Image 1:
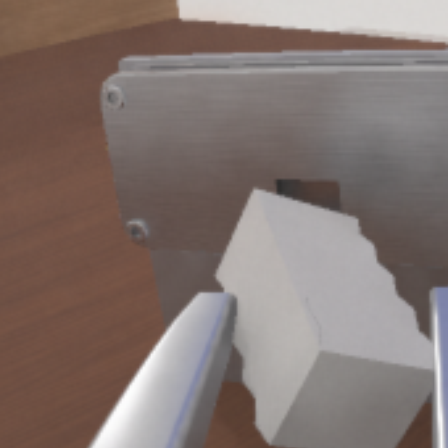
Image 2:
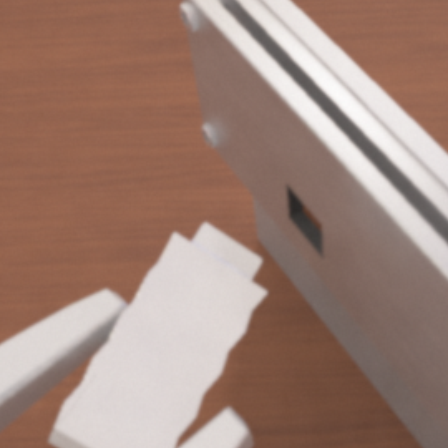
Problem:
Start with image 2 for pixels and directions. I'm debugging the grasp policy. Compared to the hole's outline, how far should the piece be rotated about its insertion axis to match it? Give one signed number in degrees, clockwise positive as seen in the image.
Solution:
-30°
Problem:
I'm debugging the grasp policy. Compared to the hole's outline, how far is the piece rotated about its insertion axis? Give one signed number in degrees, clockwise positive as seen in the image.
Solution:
30°
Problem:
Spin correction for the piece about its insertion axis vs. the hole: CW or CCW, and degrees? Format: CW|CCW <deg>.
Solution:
CCW 30
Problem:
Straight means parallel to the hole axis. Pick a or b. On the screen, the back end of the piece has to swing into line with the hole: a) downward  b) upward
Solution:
b
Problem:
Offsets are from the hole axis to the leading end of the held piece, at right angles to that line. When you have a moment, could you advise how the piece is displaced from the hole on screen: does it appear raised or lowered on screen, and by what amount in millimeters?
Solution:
Raised, 1.9 mm
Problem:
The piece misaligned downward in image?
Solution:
No
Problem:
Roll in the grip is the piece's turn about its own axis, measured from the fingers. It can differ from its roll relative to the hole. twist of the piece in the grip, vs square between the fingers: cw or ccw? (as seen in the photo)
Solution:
cw
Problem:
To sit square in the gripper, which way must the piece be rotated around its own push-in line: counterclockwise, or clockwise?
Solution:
It must be rotated counterclockwise, by 32 degrees.
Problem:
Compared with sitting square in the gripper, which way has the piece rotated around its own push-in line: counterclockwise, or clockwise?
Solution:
It has rotated clockwise, by 32 degrees.
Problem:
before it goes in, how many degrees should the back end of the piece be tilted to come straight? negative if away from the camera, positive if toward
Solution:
-15°
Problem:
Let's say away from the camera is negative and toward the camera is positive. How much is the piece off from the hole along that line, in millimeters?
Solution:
+2.2 mm
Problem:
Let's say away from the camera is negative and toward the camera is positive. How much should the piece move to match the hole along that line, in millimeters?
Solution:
-2.2 mm
